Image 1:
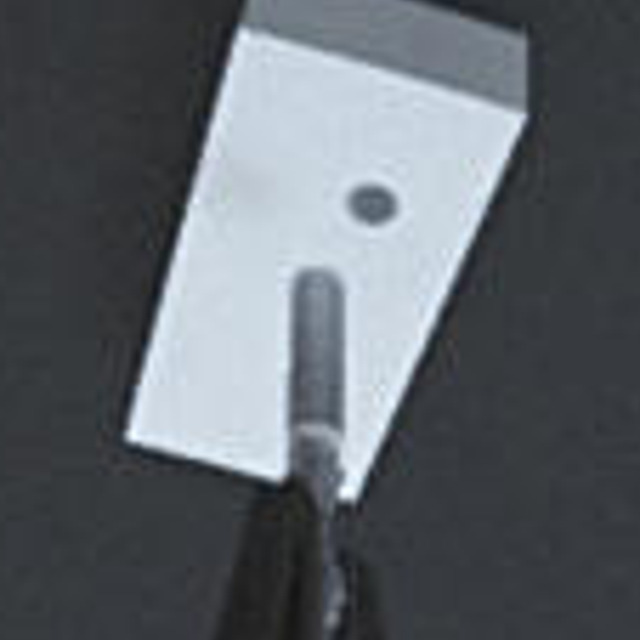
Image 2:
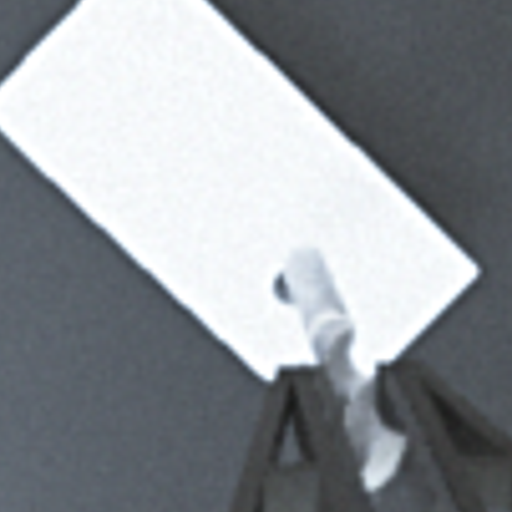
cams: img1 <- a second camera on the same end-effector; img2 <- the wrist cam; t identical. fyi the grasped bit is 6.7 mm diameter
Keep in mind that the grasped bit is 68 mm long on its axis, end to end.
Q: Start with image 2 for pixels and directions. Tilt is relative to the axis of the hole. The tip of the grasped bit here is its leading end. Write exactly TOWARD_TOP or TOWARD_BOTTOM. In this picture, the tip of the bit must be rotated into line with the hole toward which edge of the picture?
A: TOWARD_BOTTOM

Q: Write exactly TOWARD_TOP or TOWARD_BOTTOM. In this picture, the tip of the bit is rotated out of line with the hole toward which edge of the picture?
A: TOWARD_TOP

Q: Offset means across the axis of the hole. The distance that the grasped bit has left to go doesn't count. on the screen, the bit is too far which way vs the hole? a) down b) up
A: b
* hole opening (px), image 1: (371, 205)
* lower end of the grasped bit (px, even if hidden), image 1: (317, 284)
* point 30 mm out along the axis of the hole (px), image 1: (348, 361)
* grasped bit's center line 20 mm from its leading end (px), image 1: (316, 388)
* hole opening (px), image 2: (292, 286)
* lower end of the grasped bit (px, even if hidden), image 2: (304, 264)
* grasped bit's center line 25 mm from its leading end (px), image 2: (327, 323)
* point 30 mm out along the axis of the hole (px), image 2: (316, 331)
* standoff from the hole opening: 0.0134 m
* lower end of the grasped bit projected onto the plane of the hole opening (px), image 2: (294, 248)
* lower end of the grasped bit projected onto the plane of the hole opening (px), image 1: (329, 219)

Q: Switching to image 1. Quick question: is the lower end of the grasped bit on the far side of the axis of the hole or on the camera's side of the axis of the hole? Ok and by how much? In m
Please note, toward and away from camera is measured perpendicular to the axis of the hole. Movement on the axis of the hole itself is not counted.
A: 0.0034 m to the far side
